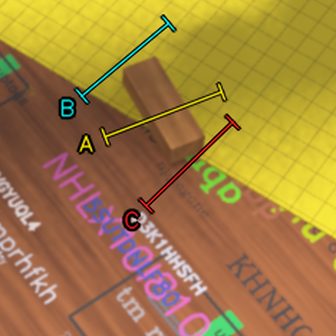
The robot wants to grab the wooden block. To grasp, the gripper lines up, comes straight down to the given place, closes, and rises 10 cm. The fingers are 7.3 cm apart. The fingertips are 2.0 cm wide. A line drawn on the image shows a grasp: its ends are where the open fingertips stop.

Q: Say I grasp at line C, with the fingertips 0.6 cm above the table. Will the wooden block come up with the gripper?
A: No.
